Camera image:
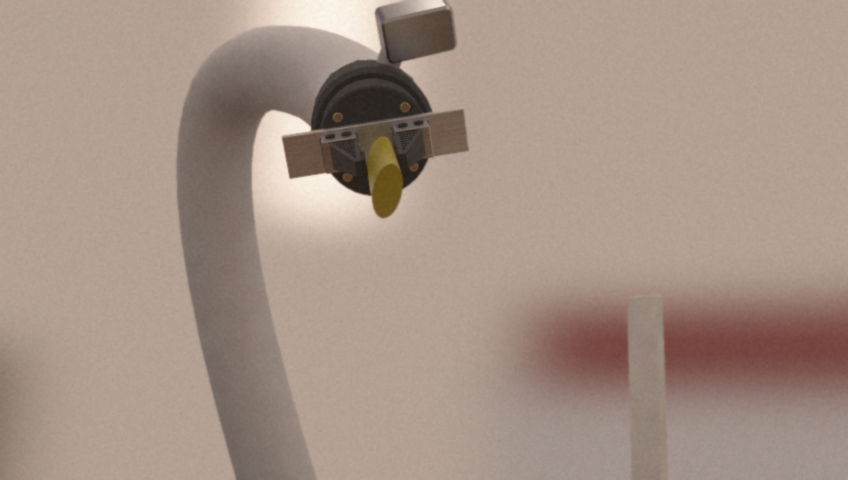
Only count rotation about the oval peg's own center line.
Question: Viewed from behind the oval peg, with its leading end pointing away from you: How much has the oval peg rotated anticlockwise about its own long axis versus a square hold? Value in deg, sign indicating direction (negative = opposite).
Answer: 19
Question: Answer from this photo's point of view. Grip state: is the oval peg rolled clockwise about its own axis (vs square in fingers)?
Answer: yes
